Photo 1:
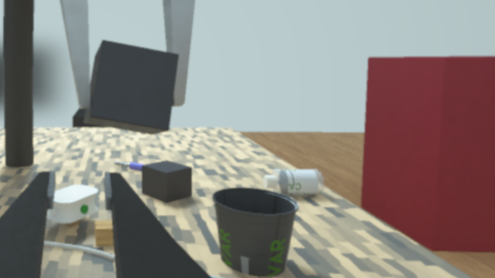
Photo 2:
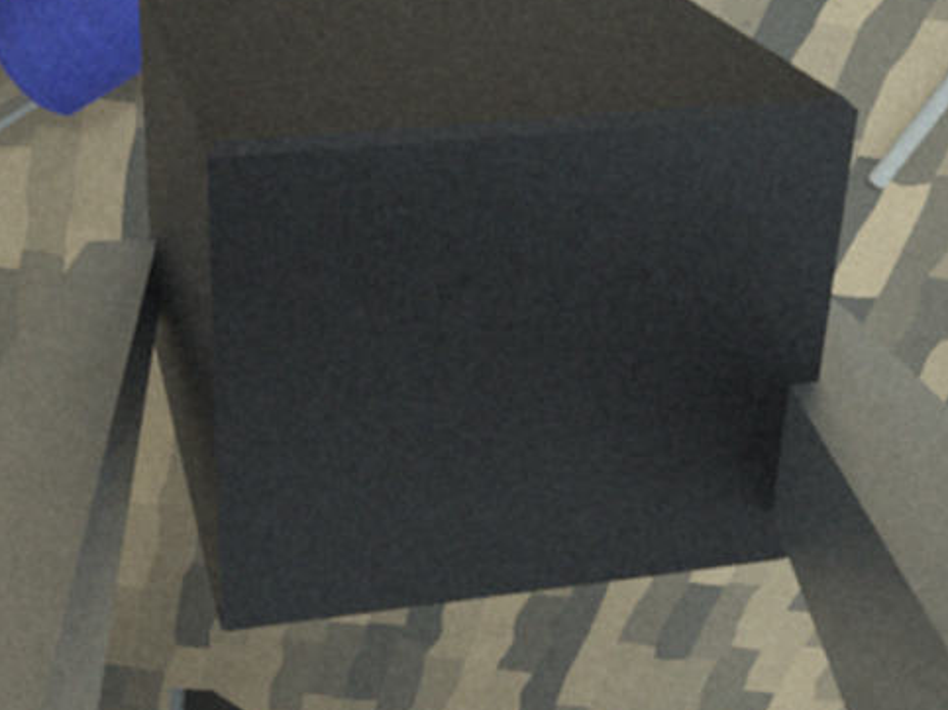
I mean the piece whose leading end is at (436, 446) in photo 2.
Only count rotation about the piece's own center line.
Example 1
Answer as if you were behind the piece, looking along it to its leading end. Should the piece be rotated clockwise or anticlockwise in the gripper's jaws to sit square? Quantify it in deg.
clockwise, 12 degrees

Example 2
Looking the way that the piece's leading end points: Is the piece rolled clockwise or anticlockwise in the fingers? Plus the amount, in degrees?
anticlockwise, 12 degrees

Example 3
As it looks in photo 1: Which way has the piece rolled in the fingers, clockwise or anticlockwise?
clockwise
